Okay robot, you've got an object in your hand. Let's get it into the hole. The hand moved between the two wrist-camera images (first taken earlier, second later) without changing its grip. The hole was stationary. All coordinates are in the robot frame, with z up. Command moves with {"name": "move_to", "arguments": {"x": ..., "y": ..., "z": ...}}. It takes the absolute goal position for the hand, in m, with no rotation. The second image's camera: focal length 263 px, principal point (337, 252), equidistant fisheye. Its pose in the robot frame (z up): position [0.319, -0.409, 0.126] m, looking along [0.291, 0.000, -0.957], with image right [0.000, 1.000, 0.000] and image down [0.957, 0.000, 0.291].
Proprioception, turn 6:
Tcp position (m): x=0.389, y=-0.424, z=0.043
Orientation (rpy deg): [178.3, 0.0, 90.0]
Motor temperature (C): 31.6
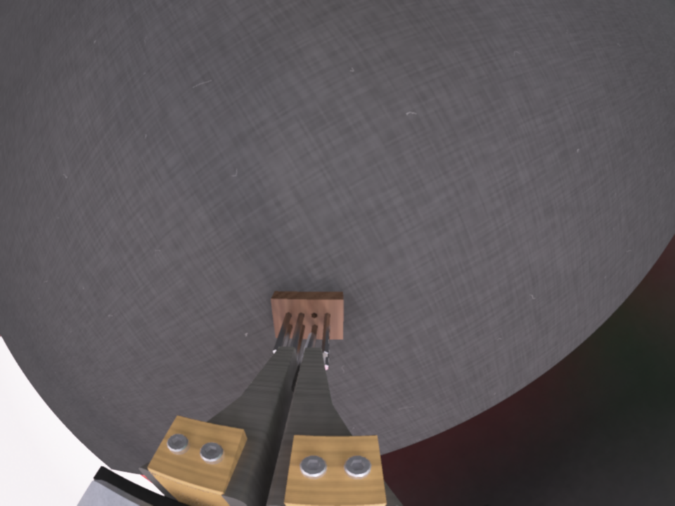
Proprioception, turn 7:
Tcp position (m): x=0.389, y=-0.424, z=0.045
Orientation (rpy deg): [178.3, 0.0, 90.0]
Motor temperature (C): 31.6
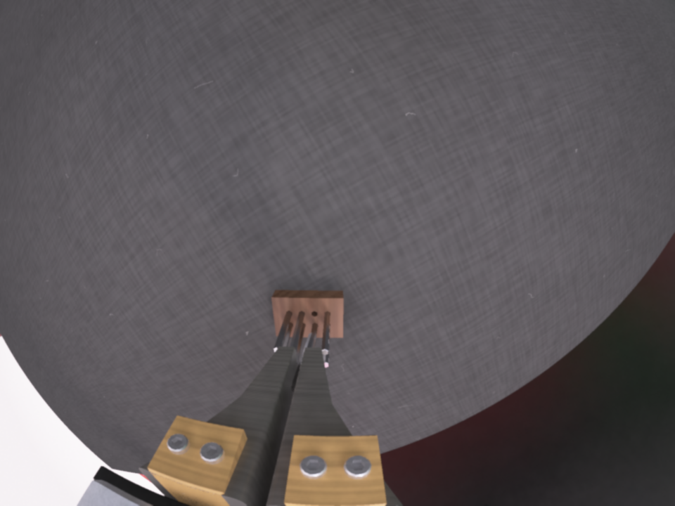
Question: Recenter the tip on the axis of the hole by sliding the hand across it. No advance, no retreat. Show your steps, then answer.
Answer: Now at x=0.389, y=-0.424, z=0.045
Move by x=-0.002, y=0.000, z=0.000
x: 0.389 - 0.002 = 0.387
y: -0.424 + 0.000 = -0.424
z: 0.045 + 0.000 = 0.045
=> {"name": "move_to", "arguments": {"x": 0.387, "y": -0.424, "z": 0.045}}
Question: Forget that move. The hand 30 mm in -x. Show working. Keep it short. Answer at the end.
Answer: Now at x=0.389, y=-0.424, z=0.045
Move by x=-0.030, y=0.000, z=0.000
x: 0.389 - 0.030 = 0.359
y: -0.424 + 0.000 = -0.424
z: 0.045 + 0.000 = 0.045
=> {"name": "move_to", "arguments": {"x": 0.359, "y": -0.424, "z": 0.045}}
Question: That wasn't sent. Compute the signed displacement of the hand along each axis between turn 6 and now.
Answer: x=0.000, y=0.000, z=0.002
